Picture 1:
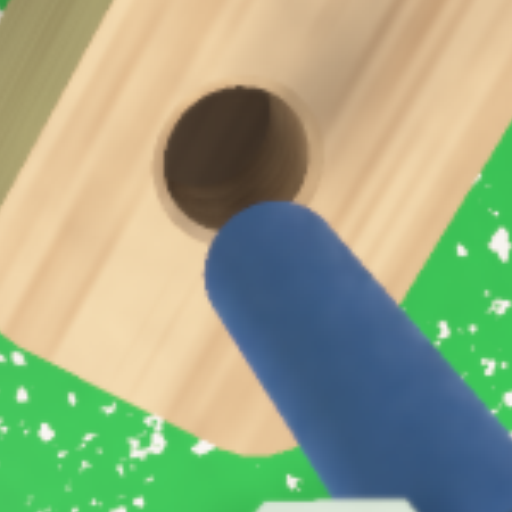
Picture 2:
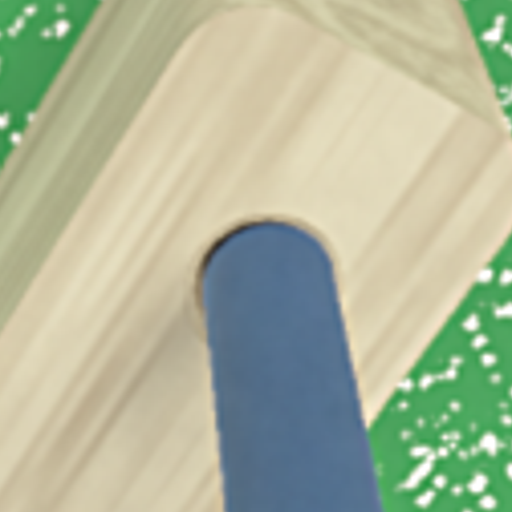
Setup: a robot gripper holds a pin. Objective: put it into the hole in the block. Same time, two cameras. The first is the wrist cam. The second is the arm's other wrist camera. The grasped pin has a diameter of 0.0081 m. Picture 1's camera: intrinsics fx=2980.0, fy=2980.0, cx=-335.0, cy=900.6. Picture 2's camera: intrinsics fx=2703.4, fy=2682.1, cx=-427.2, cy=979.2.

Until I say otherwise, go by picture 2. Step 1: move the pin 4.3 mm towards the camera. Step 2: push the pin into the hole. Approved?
Not yet. That move goes the wrong way. Move the pin 4.3 mm away from the camera. Then guide it straight in.
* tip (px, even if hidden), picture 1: [271, 268]
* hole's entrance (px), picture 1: [238, 162]
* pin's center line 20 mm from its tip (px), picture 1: [334, 353]
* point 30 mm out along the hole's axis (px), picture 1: [327, 272]
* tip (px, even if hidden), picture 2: [268, 282]
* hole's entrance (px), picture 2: [262, 289]
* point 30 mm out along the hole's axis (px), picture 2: [290, 478]
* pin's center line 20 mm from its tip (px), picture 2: [287, 410]
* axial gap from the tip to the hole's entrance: 10.1 mm
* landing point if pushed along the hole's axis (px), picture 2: [259, 227]
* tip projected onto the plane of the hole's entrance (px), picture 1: [244, 231]
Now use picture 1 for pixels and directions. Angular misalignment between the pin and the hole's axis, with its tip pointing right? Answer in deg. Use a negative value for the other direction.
0
